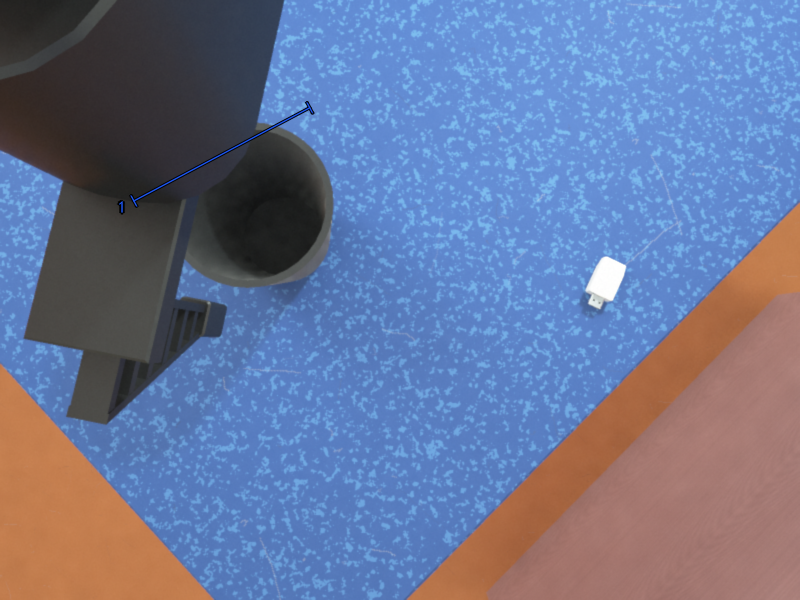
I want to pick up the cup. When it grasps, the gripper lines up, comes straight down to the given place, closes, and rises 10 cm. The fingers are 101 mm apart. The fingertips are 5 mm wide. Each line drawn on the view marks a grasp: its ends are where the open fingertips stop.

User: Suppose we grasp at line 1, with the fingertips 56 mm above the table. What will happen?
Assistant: It slips out as the fingers close.
